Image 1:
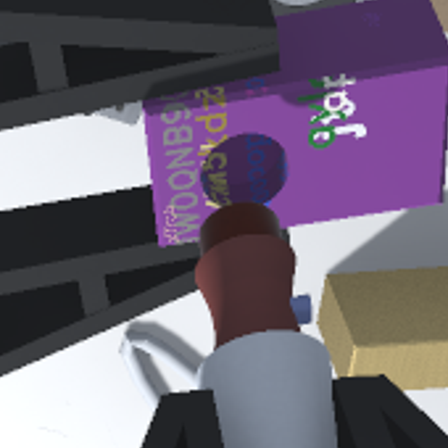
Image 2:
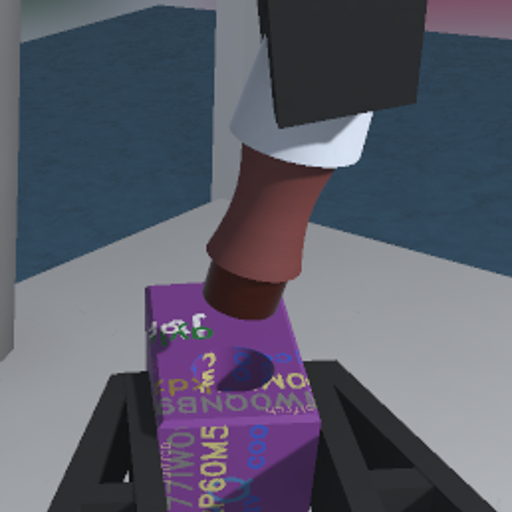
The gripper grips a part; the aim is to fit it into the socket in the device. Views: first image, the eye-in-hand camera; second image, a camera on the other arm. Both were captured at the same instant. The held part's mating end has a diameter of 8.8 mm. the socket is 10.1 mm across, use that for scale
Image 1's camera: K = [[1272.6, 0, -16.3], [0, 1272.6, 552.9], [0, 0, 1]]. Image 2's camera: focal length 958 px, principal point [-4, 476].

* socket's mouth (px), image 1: [244, 172]
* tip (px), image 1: [238, 228]
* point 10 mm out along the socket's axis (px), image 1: [254, 223]
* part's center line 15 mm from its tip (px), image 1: [257, 338]
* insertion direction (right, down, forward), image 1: [0.03, -0.75, 0.66]
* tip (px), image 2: [238, 301]
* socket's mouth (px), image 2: [232, 368]
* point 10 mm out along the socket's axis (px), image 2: [236, 298]
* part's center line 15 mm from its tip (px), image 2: [280, 178]
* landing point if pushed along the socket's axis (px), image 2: [234, 377]
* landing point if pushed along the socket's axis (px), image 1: [228, 175]

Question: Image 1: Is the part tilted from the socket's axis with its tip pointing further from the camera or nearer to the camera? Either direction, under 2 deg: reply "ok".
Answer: nearer

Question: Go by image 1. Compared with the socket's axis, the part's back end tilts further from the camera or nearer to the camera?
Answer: further

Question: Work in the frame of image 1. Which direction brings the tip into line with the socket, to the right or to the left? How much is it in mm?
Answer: 1.8 mm right

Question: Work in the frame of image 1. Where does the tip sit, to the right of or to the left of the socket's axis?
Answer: left

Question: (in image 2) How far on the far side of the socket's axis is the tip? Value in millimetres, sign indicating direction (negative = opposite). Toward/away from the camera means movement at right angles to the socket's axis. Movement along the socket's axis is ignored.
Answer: -1.8

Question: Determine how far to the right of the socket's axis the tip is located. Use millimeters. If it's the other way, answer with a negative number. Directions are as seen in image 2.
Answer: 0.2
